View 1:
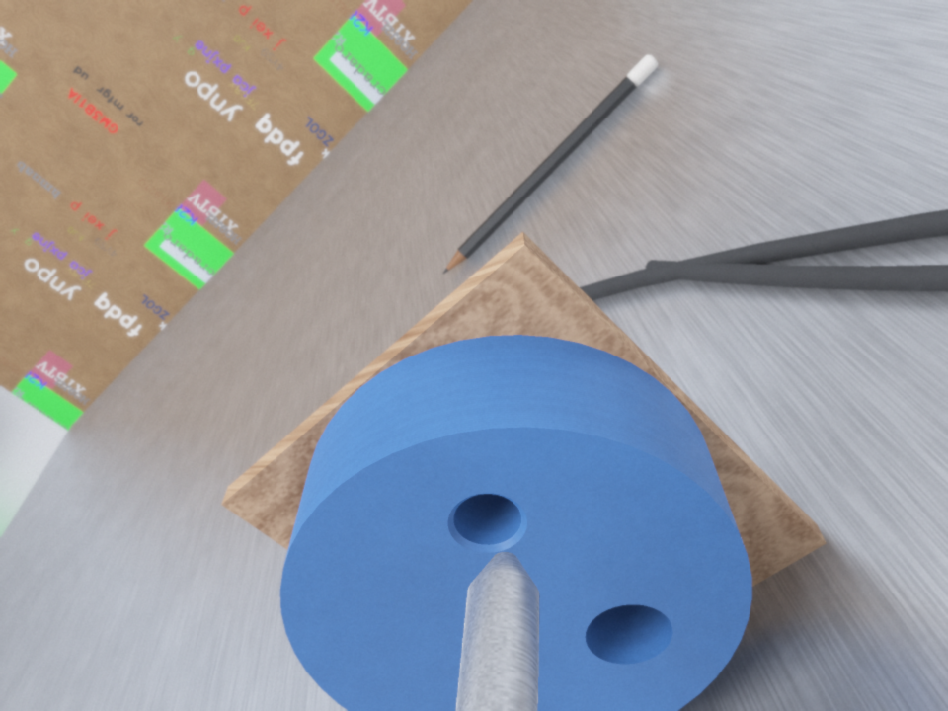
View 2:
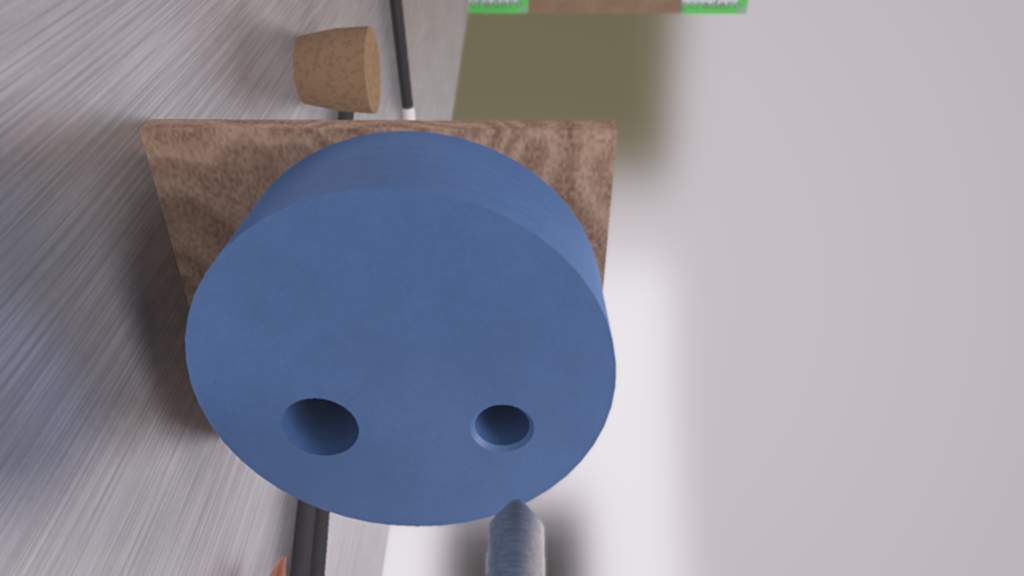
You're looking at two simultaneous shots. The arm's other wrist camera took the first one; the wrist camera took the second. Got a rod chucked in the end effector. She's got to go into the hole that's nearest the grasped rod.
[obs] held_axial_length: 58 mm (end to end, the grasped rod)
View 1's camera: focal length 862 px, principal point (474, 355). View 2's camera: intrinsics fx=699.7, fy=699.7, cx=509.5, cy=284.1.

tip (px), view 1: (505, 560)
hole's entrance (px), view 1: (487, 523)
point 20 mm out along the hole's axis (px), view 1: (489, 630)
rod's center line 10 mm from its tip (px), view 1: (501, 625)
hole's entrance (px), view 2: (502, 428)
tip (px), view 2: (516, 506)
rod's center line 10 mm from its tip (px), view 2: (515, 550)
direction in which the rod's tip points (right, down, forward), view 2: [0.03, -0.41, 0.91]
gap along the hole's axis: 13.3 mm
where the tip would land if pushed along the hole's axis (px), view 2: (516, 450)
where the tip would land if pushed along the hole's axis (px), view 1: (503, 493)

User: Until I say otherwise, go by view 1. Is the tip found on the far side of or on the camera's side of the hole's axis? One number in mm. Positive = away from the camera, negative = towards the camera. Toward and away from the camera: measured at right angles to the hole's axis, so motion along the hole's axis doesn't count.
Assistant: -5.8

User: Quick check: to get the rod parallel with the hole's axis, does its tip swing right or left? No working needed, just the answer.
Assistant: left

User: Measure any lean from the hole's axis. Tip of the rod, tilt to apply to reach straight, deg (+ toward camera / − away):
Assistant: -6°

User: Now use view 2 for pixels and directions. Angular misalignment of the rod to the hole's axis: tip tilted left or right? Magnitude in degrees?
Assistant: 1 degree right
